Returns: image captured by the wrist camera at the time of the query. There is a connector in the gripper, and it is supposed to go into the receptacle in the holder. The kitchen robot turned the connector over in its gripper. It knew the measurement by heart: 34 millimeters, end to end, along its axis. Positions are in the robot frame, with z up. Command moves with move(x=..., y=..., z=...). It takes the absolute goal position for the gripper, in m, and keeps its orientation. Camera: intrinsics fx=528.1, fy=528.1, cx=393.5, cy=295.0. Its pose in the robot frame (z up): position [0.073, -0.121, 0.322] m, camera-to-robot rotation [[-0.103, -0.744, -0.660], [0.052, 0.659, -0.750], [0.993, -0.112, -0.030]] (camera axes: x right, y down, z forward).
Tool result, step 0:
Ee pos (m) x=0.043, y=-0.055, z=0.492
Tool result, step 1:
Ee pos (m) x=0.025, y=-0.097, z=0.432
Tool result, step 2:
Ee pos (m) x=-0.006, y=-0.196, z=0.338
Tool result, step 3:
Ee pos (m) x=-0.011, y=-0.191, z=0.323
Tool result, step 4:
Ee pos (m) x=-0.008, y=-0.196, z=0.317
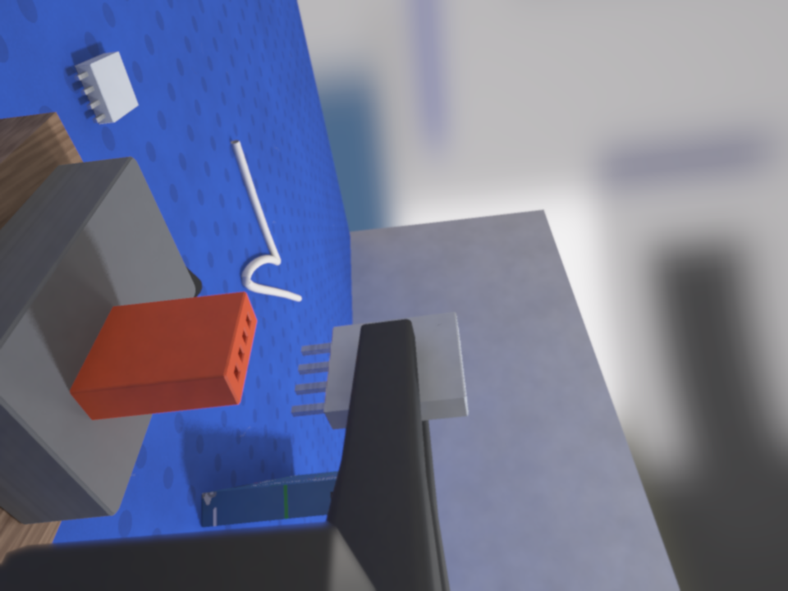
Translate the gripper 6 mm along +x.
move(x=-0.002, y=-0.196, z=0.317)
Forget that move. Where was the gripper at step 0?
x=0.043, y=-0.055, z=0.492
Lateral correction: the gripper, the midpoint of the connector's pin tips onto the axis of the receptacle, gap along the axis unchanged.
move(x=-0.005, y=-0.205, z=0.317)
